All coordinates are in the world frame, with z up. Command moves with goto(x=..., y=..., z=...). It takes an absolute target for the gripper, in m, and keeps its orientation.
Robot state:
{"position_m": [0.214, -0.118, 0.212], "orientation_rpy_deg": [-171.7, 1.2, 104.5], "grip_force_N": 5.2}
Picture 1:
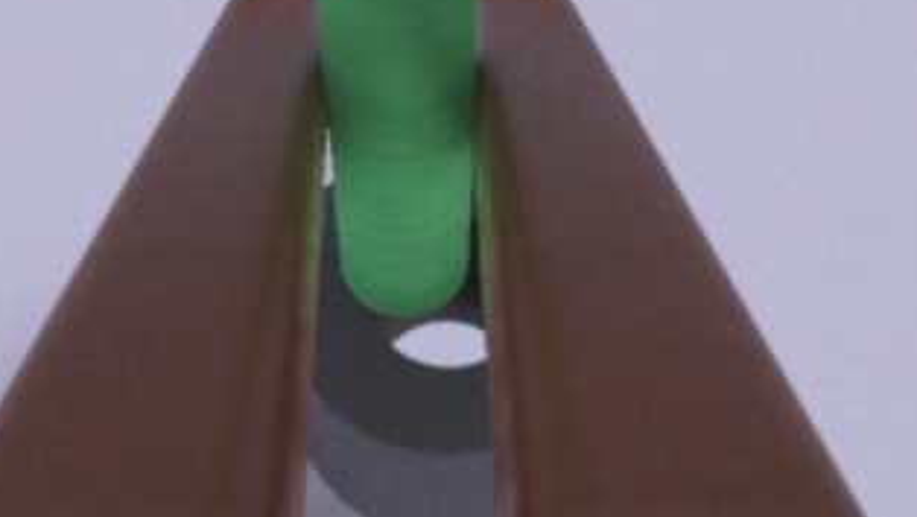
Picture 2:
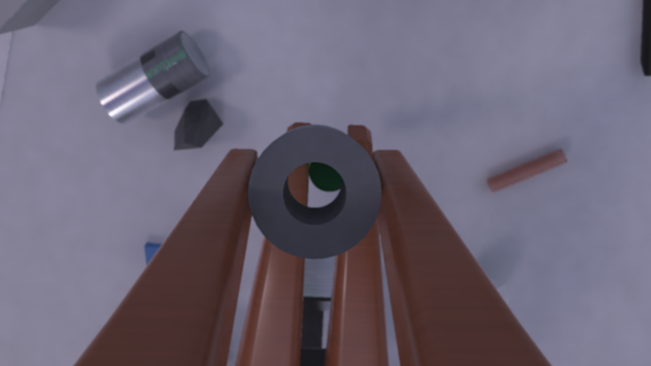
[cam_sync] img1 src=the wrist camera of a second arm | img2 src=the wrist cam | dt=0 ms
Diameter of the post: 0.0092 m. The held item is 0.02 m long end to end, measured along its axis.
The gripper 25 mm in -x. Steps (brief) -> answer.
Now at [0.214, -0.118, 0.212]
Move by [-0.025, 0.000, 0.000]
x: 0.214 - 0.025 = 0.189
y: -0.118 + 0.000 = -0.118
z: 0.212 + 0.000 = 0.212
Answer: goto(x=0.189, y=-0.118, z=0.212)
